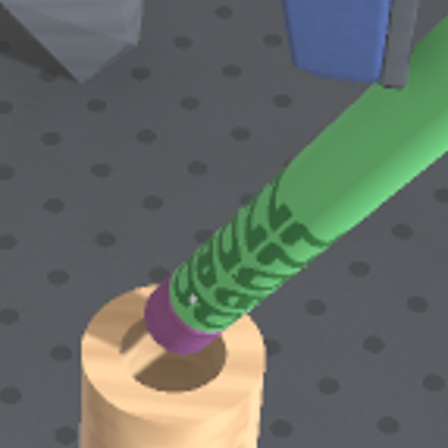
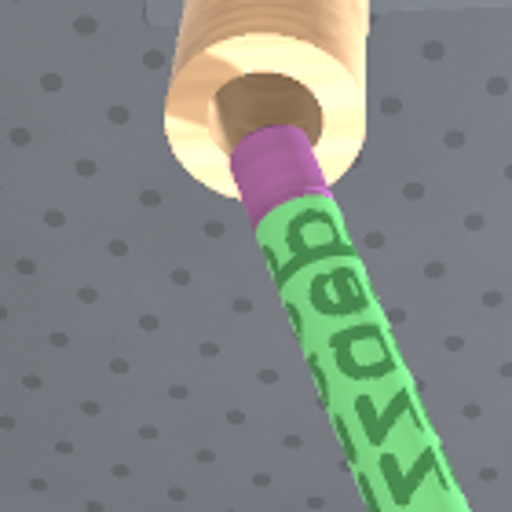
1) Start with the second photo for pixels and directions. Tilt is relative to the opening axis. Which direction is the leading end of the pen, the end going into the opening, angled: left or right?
left
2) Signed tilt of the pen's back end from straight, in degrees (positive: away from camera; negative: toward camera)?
+20°
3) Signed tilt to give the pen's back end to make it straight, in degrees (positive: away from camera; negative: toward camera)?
-20°
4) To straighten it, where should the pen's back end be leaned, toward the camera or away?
It should be leaned toward the camera.
